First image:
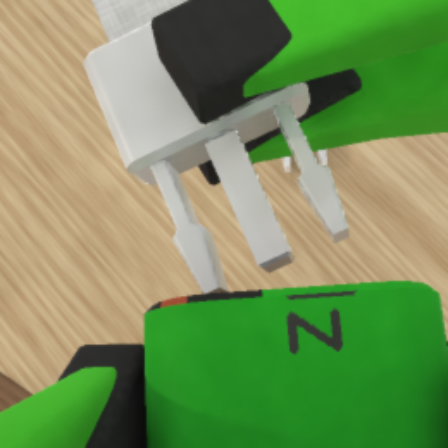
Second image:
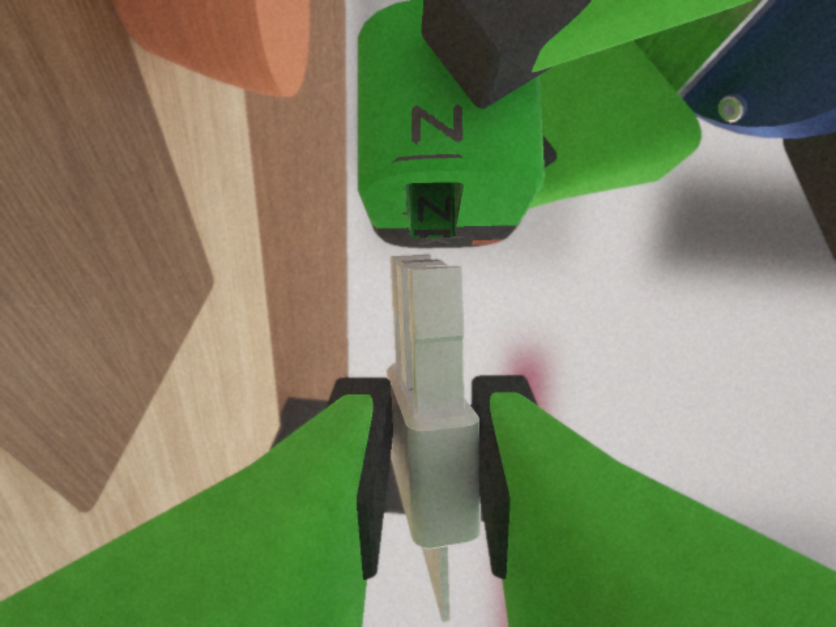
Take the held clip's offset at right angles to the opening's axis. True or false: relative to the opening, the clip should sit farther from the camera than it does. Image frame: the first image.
False

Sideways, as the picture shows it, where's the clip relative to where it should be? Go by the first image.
Too far left

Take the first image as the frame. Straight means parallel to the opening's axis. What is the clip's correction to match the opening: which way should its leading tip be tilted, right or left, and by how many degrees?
Left, 19 degrees

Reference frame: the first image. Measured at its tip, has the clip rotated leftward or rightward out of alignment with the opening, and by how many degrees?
Rightward, 19°

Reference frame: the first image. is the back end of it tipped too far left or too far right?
left

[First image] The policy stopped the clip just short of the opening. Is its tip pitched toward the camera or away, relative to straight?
Its tip is pitched away from the camera.
